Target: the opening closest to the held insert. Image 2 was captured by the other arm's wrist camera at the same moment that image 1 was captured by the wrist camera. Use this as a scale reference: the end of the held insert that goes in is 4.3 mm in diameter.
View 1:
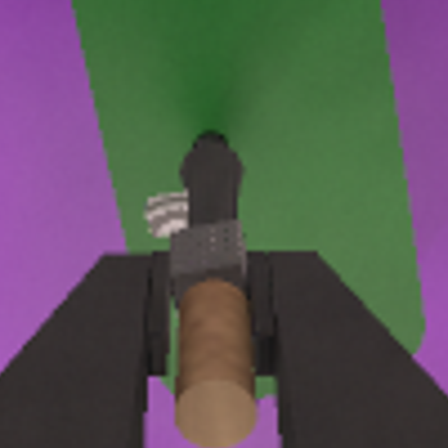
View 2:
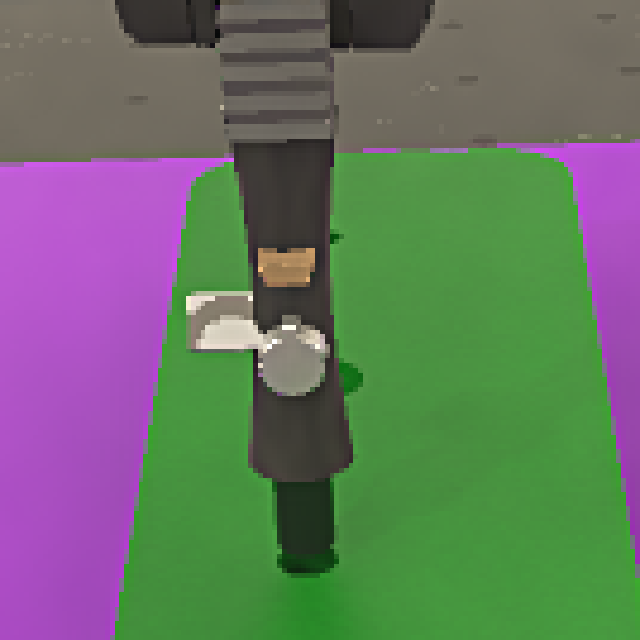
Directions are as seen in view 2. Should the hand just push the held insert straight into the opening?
Yes. It's lined up and straight, so slide it straight in.
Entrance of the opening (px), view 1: (211, 147)
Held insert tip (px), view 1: (211, 151)
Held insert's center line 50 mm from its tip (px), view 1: (214, 351)
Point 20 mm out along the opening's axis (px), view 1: (212, 210)
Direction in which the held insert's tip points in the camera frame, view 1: [0.00, -0.30, 0.95]
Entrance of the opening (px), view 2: (307, 560)
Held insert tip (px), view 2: (306, 541)
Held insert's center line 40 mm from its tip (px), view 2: (275, 17)
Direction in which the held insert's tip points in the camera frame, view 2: [0.03, 0.90, 0.43]
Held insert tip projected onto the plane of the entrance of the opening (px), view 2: (307, 560)
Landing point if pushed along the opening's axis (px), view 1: (211, 147)
